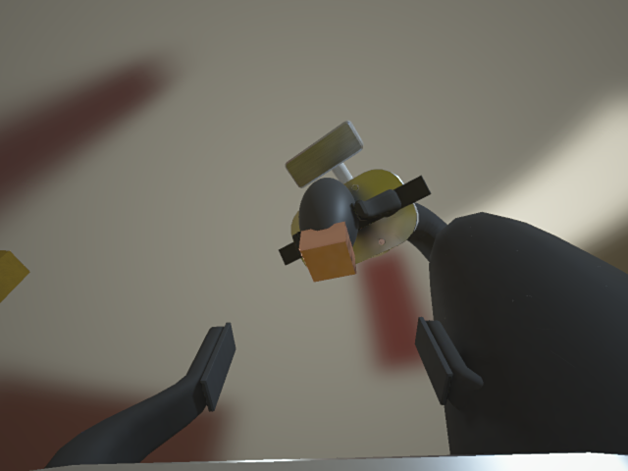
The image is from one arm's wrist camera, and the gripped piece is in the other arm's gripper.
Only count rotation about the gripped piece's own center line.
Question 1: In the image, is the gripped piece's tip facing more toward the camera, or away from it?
toward

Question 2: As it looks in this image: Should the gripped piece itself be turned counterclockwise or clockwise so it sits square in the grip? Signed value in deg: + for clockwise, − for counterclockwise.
-17

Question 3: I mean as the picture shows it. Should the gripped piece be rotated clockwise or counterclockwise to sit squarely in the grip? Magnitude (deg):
counterclockwise, 17°

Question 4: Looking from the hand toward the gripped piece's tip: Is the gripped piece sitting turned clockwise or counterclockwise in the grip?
counterclockwise
